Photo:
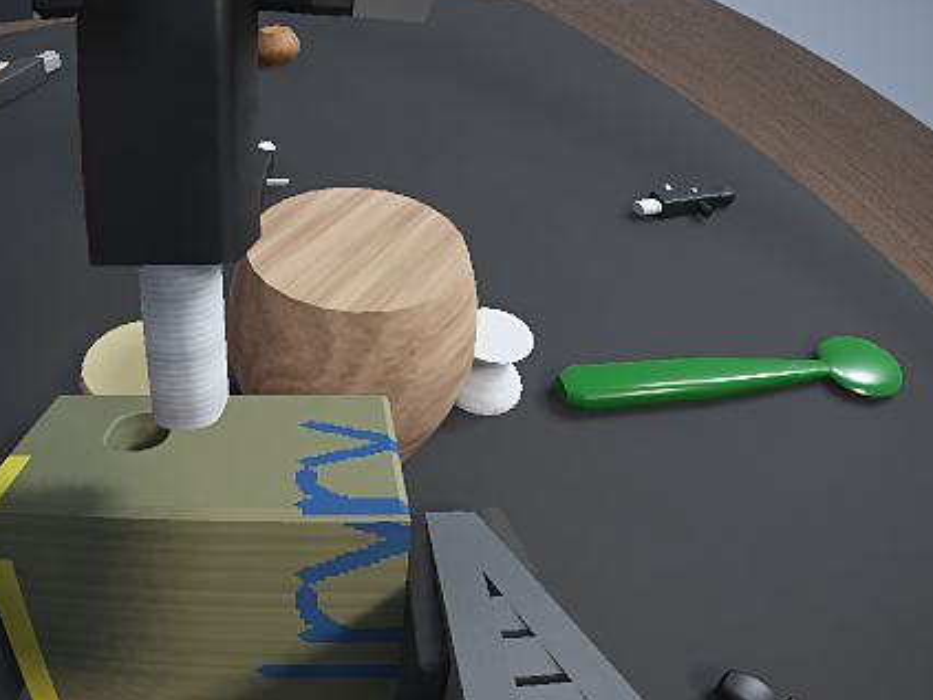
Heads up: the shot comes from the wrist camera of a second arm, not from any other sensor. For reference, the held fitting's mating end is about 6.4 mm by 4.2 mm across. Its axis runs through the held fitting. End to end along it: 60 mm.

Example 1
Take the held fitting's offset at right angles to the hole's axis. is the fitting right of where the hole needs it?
yes

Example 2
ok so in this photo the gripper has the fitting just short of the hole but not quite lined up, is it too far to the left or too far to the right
too far to the right

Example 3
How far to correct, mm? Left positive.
4 mm

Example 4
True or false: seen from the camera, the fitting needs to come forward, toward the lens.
False
